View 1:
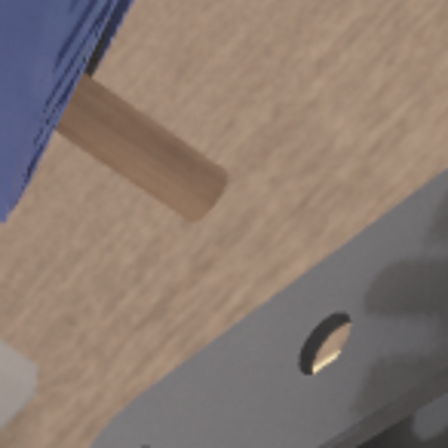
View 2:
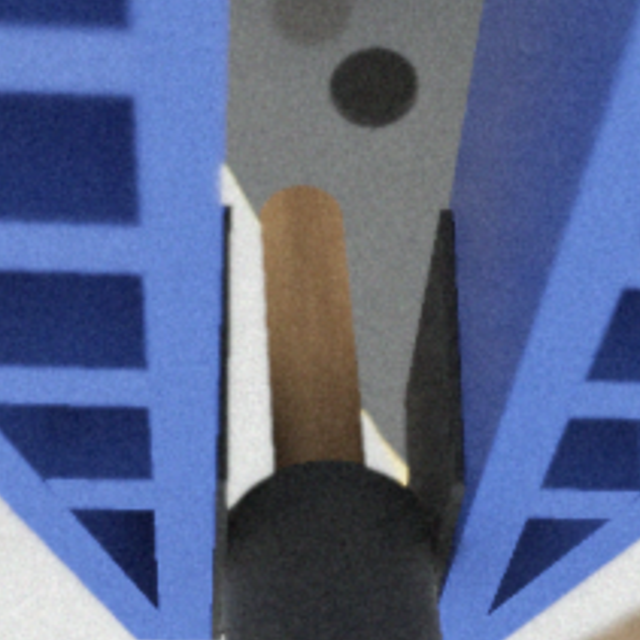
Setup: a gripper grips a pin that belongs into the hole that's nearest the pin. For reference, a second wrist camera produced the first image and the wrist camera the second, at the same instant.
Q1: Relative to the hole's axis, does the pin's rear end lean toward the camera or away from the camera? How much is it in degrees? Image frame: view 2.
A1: away, 2 degrees

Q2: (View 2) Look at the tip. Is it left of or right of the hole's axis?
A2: left

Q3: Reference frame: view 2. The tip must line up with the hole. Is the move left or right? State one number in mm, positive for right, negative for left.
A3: 5.6
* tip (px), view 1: (208, 196)
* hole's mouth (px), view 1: (324, 343)
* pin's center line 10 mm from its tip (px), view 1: (115, 133)
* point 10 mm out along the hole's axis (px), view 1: (234, 278)
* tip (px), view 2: (300, 220)
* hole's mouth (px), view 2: (374, 88)
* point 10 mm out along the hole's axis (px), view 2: (381, 165)
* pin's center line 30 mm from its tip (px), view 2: (325, 540)
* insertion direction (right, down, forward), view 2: [-0.04, -0.70, 0.72]
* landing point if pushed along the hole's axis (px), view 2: (296, 101)
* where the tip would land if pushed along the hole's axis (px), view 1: (338, 292)

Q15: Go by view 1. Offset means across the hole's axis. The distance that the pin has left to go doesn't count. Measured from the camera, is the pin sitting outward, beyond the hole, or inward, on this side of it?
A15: Outward

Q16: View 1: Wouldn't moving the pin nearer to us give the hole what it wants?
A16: Yes

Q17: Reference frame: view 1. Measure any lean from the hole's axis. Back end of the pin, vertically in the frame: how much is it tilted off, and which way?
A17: 2°, down
